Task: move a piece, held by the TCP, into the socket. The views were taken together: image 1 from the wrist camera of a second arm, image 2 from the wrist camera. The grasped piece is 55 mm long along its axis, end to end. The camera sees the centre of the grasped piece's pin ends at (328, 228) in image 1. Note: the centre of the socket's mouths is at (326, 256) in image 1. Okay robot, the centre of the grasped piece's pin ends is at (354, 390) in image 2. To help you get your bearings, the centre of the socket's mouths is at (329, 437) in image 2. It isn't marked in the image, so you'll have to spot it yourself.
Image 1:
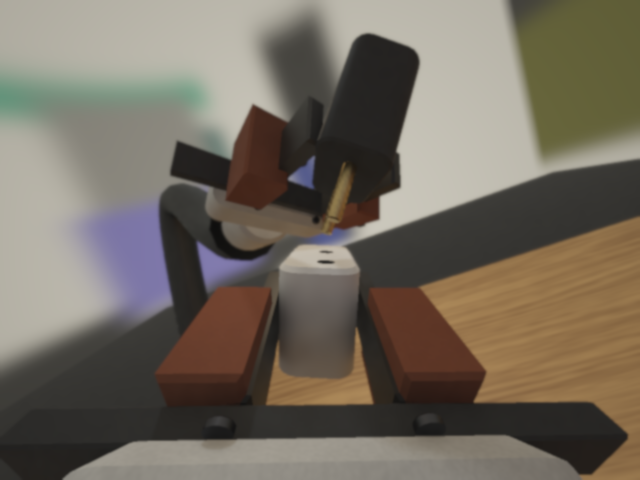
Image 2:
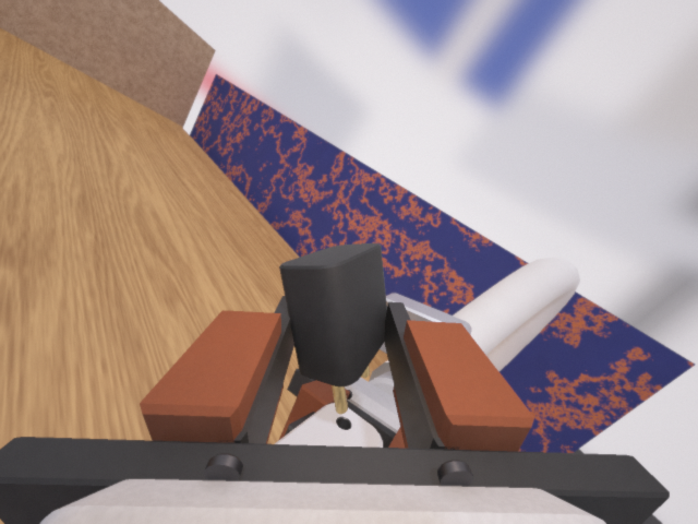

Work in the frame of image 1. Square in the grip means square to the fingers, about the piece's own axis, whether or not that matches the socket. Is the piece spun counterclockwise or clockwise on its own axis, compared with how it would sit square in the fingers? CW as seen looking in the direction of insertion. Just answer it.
Clockwise
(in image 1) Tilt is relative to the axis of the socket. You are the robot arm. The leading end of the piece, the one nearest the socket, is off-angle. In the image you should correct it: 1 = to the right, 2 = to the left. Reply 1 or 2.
1
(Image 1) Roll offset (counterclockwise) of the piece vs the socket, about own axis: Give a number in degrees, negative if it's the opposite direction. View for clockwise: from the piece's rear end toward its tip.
+4
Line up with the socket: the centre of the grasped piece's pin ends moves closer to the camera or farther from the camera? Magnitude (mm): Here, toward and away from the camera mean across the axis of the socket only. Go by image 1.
Farther, 12 mm
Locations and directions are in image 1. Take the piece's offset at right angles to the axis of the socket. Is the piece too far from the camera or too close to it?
Too close to the camera, by 12 mm.
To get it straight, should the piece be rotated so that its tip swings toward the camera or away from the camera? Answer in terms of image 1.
Away from the camera
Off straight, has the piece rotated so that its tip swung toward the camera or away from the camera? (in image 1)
Toward the camera
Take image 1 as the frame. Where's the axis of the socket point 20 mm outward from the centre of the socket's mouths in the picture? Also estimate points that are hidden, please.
(328, 204)
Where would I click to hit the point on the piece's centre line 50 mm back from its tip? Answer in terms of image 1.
(368, 103)
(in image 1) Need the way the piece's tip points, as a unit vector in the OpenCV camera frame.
[-0.30, 0.94, -0.18]
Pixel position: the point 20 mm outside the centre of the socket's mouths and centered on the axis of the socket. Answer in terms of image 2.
(344, 384)
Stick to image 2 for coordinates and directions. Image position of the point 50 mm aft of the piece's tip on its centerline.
(336, 266)
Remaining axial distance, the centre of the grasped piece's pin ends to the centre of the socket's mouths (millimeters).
12 mm
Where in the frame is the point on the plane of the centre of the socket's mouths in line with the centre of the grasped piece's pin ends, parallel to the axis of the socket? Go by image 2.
(346, 418)
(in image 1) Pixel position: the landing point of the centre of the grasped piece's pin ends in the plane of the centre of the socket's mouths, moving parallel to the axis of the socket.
(327, 263)
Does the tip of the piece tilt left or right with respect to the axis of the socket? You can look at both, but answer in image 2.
Right
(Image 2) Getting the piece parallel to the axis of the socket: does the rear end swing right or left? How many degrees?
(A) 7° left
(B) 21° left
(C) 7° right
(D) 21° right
D
